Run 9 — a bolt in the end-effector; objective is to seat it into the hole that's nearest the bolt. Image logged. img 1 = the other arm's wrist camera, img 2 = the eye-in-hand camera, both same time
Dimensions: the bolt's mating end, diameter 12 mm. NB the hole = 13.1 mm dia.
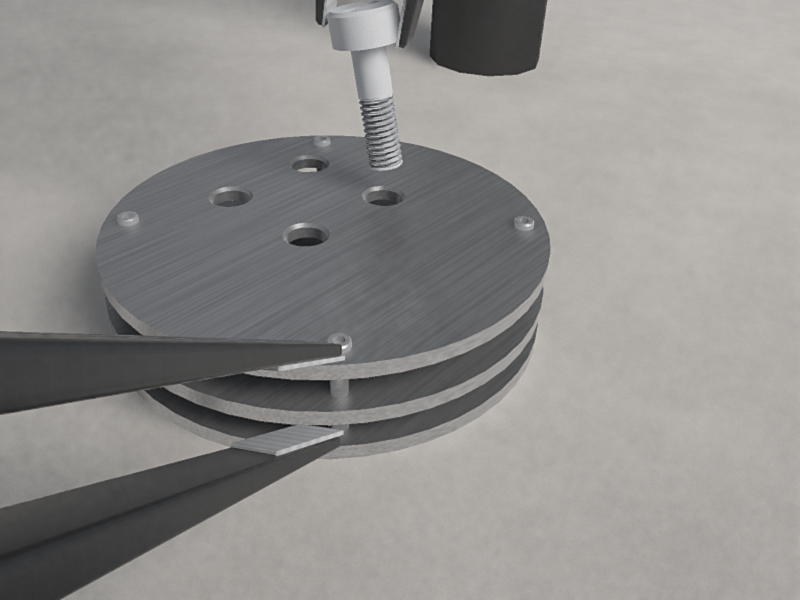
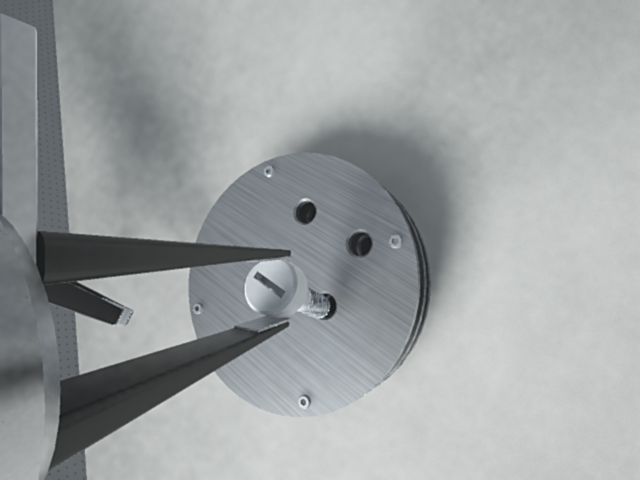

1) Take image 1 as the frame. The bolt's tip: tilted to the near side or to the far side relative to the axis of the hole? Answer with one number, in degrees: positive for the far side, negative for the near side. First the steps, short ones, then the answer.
If it were straight, the bolt would be seen about 65° from end-on
It's seen about 71° from end-on
Its back end leans 71 - 65 = 6° to the far side, so its tip points to the near side
Final answer: -6

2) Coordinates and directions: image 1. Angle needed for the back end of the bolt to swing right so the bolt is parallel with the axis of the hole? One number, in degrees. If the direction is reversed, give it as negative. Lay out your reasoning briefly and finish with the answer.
Tip at [386, 165]
50 mm back along its center line: [363, 15]
If it were straight, that would be at [390, 17]
The difference has a component of 27.4 px left
At about 3.19 px/mm, that's 27.4 / 3.19 = 8.6 mm
Its back end leans asin(8.6 / 50) = 10° that way, so its tip points right
Final answer: 10

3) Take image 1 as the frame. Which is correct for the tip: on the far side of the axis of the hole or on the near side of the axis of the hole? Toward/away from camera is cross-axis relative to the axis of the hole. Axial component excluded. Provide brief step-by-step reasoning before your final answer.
Image 1: tip at [386, 165], hole at [383, 195]
Image 2: tip at [319, 306], hole at [324, 305]
Let g be the gap along the axis, d the offset away from image 1's camera, and s the offset to the right in image 1
s ≈ 0.7 mm
In image 1 it looks 10.6 mm out along the axis: 0.89 g + 0.46 d = 10.6
In image 2 it looks 2.6 mm out along the axis: 0.43 g - 0.9 d - 0.09 s = 2.6
Solving: g = 10.8 mm, d = 2.2 mm
Final answer: Far side
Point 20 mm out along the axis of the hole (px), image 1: [384, 142]
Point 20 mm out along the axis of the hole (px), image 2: [306, 306]
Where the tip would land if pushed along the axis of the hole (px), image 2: [328, 306]
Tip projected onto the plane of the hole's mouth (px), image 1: [385, 193]

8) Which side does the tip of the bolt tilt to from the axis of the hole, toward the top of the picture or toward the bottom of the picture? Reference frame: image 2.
Down

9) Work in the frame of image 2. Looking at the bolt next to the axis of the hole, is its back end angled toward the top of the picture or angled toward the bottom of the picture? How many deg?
Up, 10°
